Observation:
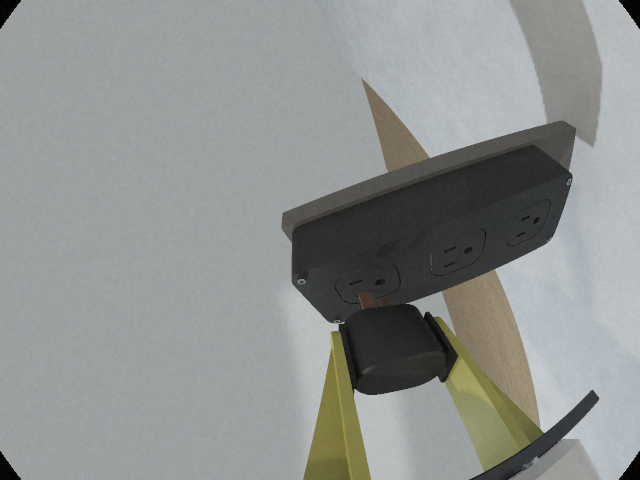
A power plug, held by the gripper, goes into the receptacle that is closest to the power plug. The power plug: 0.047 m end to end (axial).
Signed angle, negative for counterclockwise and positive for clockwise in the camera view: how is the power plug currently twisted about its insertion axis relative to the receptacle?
23°
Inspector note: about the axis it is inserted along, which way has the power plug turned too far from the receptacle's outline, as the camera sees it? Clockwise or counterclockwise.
clockwise
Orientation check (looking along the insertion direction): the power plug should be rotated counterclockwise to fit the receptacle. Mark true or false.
True
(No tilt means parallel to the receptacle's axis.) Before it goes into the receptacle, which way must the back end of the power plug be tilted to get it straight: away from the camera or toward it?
The back end must be tilted 21° away from the camera.
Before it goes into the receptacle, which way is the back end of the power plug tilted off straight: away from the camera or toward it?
The back end is tilted 21° toward the camera.
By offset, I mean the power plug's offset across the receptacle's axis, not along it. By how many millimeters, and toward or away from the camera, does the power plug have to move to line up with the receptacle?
5.9 mm toward the camera.
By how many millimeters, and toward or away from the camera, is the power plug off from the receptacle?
5.9 mm away from the camera.
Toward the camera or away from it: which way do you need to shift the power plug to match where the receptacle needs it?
Toward
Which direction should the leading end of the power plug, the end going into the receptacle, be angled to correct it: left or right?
right
